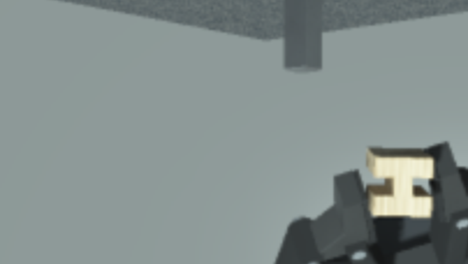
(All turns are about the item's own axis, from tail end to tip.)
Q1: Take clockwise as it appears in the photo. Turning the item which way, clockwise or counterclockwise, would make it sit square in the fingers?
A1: Counterclockwise
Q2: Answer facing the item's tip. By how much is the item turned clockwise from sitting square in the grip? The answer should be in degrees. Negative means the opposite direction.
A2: 18.3
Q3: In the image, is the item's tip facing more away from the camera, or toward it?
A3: Toward
